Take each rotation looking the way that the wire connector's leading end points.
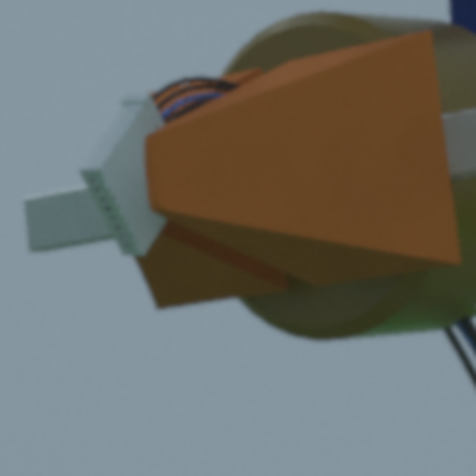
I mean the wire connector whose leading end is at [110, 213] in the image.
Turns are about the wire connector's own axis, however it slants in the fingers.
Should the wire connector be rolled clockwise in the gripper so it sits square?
yes
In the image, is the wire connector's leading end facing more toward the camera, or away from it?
toward
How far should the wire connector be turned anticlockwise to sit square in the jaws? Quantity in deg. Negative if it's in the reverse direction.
-9
